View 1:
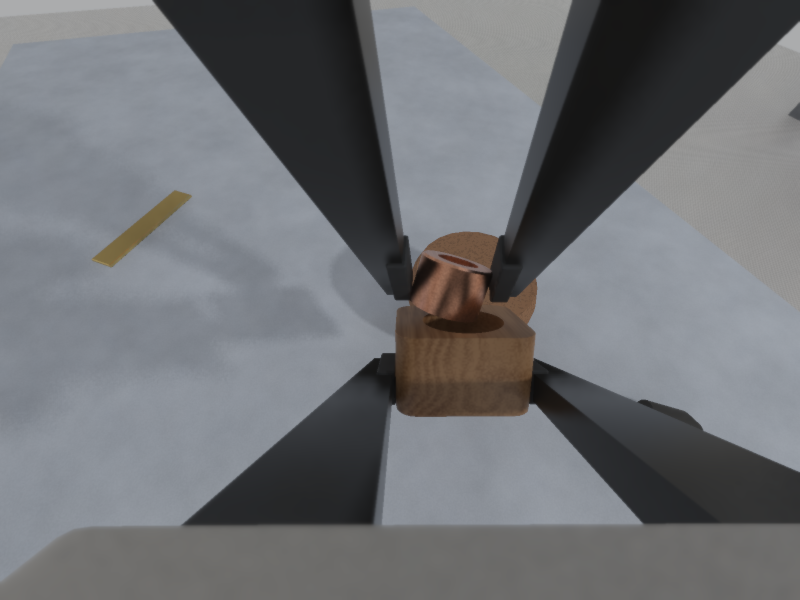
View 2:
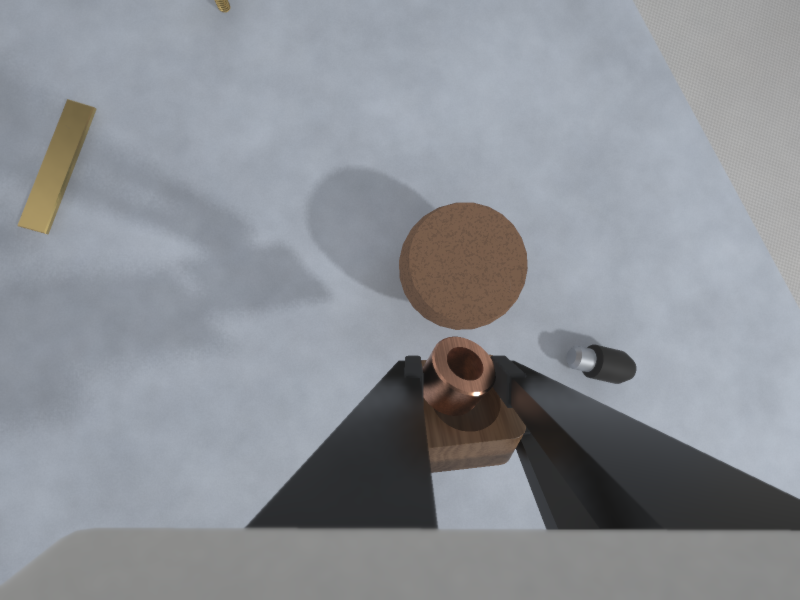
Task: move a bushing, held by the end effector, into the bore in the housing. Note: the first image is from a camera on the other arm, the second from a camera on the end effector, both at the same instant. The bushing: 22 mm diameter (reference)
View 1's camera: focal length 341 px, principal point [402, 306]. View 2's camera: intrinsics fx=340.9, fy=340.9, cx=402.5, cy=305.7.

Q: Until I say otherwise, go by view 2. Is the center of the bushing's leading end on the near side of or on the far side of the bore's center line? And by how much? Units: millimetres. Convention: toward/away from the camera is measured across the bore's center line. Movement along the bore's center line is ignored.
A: 1.3 mm to the far side

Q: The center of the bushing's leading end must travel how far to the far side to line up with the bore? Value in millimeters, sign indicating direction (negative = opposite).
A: -1.3

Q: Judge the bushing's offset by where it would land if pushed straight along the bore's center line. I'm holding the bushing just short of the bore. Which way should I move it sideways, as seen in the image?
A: Right.

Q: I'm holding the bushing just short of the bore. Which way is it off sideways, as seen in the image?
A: Left.

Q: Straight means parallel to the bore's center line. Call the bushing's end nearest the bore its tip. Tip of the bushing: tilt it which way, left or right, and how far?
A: 16° to the right

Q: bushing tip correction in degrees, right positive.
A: 16

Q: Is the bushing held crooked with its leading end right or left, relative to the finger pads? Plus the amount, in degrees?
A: 16° left
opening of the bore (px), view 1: [462, 320]
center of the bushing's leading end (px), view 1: [443, 307]
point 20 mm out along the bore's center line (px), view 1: [465, 254]
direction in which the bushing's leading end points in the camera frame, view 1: [-0.26, 0.92, 0.30]
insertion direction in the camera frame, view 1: [0.01, 0.97, 0.25]
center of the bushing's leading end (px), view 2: [448, 386]
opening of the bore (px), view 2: [465, 398]
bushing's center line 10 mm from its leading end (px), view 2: [459, 371]
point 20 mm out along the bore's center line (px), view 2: [473, 365]
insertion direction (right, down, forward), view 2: [0.01, 0.70, 0.71]
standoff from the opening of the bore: 3.2 mm
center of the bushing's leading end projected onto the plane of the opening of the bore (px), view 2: [447, 390]
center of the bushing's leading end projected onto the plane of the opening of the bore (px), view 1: [442, 316]

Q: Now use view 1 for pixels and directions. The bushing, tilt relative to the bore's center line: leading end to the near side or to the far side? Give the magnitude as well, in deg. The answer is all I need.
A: 1° to the far side

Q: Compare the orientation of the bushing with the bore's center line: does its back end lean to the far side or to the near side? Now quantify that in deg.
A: 1° to the near side
